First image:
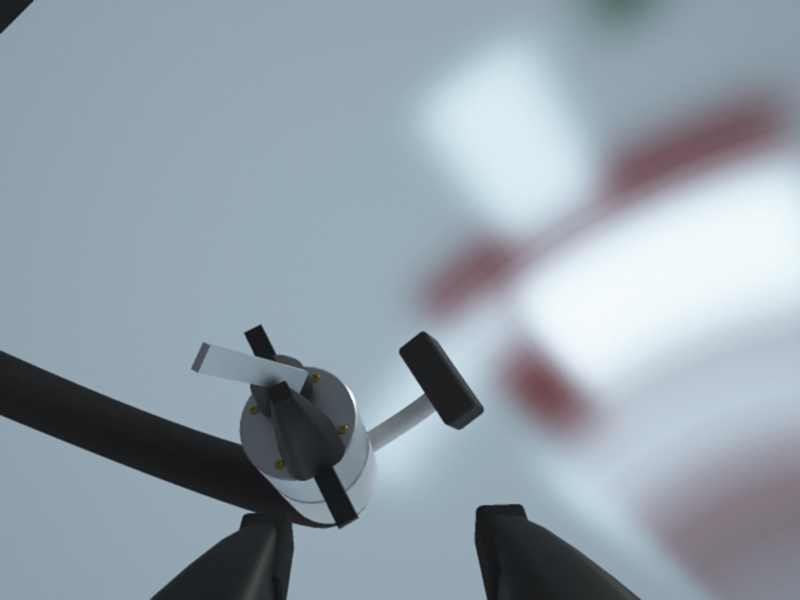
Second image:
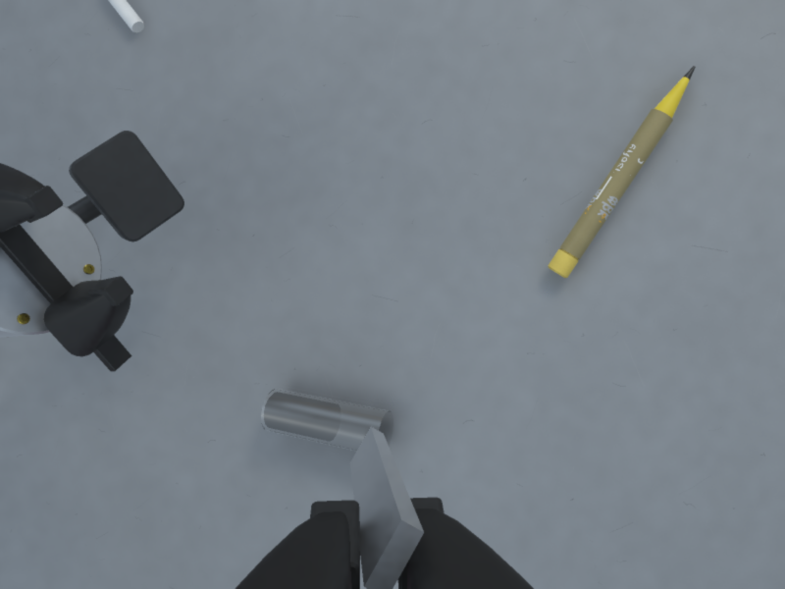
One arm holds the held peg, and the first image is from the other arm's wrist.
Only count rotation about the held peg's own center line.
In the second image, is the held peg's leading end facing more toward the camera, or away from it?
Away

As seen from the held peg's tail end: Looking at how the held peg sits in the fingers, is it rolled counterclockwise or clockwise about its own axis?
Clockwise

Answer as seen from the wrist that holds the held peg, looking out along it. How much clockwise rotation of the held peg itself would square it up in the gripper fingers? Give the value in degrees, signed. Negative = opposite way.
-31
